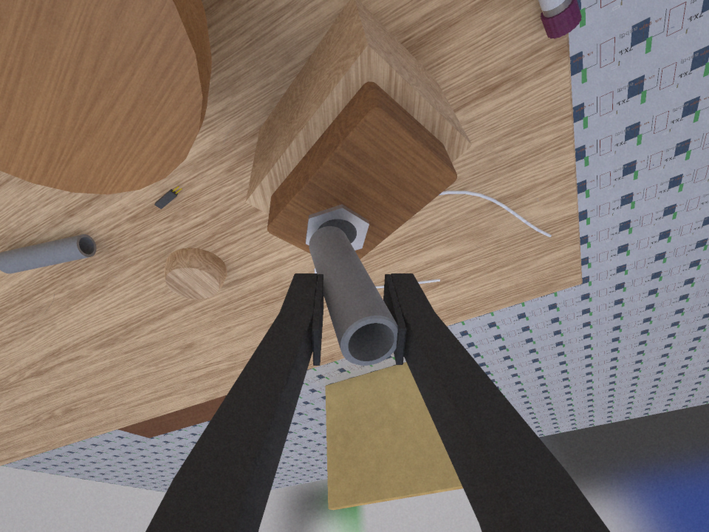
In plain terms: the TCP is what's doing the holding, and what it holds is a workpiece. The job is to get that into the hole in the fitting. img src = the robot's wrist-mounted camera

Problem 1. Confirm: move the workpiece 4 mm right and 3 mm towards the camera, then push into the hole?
No. Tilt the workpiece's back end 9.5° left and 20.8° away from the camera, pivoting on its tip. Then make that move, and guide it straight in.
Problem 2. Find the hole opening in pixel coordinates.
(336, 234)
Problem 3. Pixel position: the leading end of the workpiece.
(328, 244)
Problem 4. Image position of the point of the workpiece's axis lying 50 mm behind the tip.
(351, 296)
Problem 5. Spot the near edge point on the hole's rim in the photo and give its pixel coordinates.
(336, 219)
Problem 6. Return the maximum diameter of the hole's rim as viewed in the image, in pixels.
40 px
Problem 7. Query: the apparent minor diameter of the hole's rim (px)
29 px
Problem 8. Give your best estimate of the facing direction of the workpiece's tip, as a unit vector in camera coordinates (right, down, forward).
[-0.22, -0.45, 0.87]
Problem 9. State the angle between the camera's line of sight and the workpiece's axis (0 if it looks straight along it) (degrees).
26.0°
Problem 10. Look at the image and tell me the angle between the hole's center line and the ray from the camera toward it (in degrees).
43.8°
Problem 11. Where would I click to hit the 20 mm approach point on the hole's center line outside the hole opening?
(338, 263)
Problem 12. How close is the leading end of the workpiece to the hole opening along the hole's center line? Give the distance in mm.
4 mm
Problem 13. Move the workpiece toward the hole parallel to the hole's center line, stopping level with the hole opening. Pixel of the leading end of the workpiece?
(328, 239)
